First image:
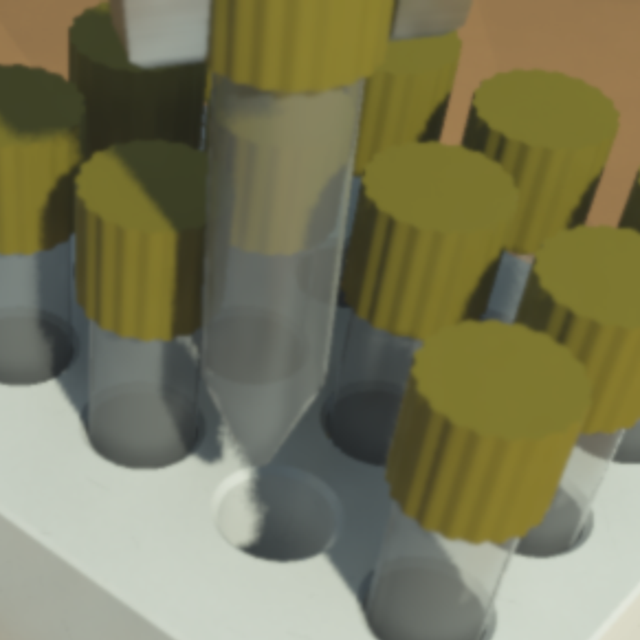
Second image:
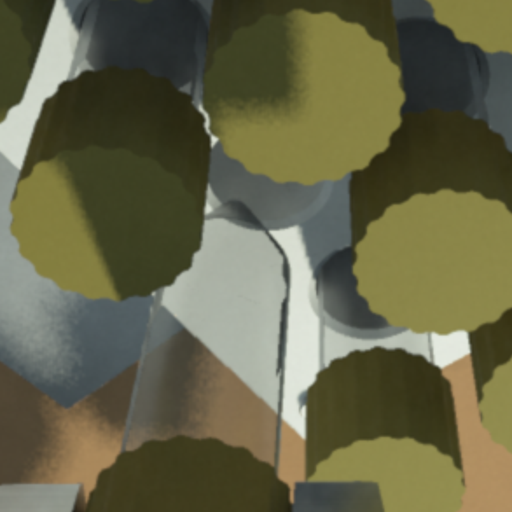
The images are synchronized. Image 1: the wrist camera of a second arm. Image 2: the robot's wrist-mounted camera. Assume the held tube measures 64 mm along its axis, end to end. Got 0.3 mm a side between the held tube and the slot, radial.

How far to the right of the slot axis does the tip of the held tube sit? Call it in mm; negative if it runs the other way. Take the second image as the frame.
-3.5

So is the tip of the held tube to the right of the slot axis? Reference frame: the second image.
No

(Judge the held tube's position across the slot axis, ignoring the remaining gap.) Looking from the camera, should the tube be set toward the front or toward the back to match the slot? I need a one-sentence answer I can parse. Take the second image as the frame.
It should be set toward the back.

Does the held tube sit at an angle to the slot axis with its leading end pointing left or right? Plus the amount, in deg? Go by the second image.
2° right

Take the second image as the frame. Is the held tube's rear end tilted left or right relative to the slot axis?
Left

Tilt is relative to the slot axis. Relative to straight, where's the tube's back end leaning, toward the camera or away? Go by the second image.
It's leaning toward the camera.

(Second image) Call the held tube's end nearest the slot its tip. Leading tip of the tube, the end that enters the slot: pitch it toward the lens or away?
Toward the lens

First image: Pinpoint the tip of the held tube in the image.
(256, 456)

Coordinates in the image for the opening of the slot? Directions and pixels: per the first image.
(277, 512)

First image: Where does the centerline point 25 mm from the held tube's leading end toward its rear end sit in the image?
(271, 274)

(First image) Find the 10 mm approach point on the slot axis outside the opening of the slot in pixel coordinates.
(287, 453)

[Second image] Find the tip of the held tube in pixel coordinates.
(234, 212)

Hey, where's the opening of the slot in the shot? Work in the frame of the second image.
(266, 176)

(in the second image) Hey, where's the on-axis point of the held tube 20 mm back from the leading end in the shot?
(220, 313)

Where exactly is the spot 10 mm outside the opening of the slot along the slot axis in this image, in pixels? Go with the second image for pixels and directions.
(264, 224)

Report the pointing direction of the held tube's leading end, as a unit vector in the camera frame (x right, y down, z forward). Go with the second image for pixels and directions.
[-0.03, -0.54, 0.84]

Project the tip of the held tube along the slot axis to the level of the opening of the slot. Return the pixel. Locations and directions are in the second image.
(237, 169)

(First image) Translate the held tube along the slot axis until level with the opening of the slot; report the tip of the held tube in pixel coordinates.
(248, 509)

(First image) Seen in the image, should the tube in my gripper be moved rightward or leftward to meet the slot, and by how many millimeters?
Rightward, 3.6 mm

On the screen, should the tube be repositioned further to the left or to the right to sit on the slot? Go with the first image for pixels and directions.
It should be repositioned further to the right.
